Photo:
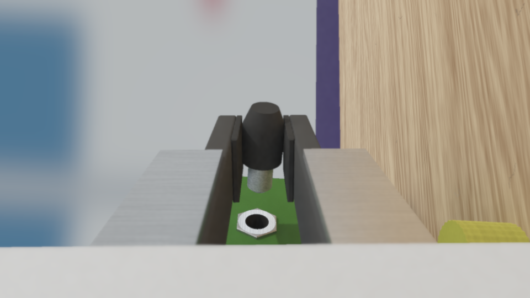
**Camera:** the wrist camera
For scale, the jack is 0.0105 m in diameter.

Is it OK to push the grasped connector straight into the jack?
Yes. It's lined up and straight, so guide it straight in.
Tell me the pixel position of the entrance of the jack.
(257, 221)
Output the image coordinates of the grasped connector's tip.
(259, 188)
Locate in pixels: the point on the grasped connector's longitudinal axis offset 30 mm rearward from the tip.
(264, 123)
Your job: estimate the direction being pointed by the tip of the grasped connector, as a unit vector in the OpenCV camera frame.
[-0.07, 0.86, 0.50]
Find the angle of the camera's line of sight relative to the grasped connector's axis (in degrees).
55 deg
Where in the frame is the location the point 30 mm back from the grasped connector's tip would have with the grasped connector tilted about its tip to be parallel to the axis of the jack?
(264, 123)
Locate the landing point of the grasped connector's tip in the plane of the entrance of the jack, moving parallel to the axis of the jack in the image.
(256, 221)
